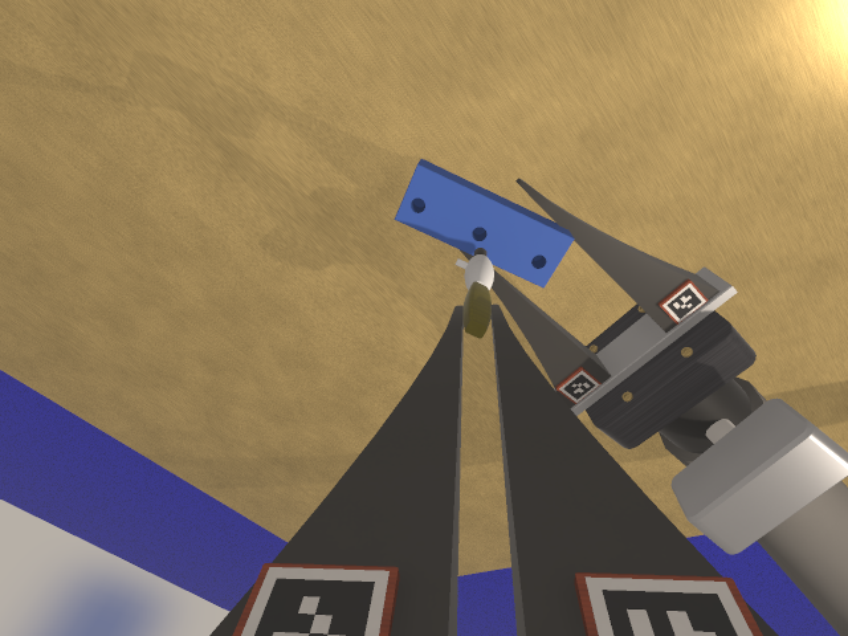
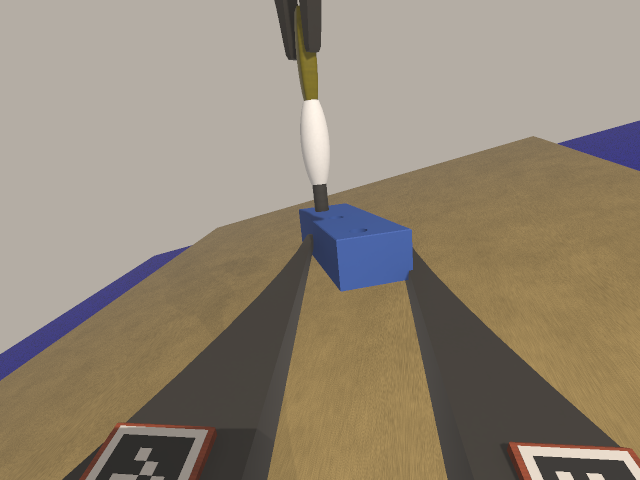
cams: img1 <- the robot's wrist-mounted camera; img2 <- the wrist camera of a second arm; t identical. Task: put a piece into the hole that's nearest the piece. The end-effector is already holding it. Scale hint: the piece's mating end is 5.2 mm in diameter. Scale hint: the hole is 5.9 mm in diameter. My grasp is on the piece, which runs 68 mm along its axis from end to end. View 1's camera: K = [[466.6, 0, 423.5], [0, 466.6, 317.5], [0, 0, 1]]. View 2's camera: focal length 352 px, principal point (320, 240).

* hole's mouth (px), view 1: (479, 234)
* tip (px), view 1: (480, 253)
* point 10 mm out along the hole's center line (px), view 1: (479, 241)
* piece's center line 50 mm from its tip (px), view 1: (477, 302)
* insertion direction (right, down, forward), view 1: [0.09, -0.44, 0.89]
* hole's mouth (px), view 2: (335, 217)
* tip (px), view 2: (322, 210)
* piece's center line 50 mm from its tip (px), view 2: (307, 67)
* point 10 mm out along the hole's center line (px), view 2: (333, 191)
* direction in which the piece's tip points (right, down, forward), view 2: [0.10, 0.98, 0.20]
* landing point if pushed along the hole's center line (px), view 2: (323, 220)
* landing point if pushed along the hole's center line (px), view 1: (480, 250)
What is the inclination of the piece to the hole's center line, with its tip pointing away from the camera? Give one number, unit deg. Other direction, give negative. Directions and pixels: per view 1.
1.3
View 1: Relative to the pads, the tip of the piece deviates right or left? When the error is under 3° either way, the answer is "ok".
ok
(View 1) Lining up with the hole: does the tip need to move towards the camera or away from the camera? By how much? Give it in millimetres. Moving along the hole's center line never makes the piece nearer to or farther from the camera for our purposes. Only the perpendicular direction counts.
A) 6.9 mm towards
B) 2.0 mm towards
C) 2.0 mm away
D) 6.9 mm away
A
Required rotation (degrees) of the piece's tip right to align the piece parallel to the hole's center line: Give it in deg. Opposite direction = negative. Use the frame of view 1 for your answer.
-2.0
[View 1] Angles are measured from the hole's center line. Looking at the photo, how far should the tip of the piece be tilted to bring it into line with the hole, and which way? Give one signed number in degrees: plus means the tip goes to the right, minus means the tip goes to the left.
-2.0°
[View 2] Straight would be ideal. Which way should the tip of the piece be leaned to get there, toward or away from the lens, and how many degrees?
Away from the lens, 2.4°
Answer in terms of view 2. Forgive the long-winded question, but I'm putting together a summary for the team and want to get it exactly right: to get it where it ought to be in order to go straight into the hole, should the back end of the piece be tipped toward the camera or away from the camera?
Toward
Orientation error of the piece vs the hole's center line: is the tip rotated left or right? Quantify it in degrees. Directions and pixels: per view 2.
right, 0.4°
